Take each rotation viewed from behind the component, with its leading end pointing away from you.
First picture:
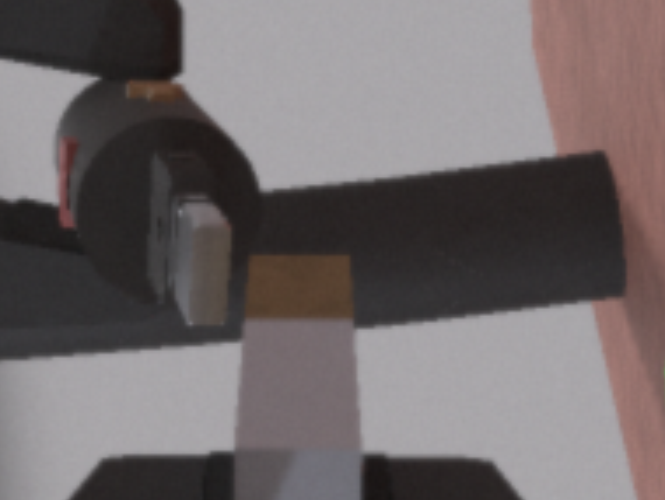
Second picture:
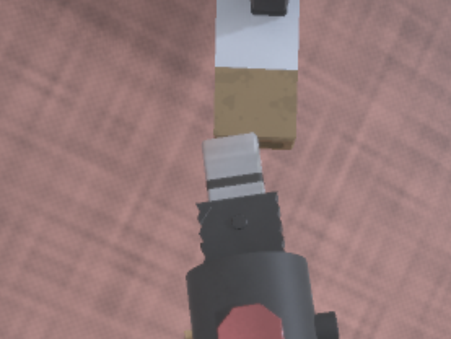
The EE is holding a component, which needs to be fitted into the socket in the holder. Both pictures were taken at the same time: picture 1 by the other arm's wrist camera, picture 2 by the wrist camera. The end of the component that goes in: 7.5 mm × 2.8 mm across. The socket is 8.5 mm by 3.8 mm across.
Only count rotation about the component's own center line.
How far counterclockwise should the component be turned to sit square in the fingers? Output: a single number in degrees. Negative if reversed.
-4
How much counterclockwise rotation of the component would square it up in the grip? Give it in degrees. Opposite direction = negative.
-4
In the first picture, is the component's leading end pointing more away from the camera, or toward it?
toward
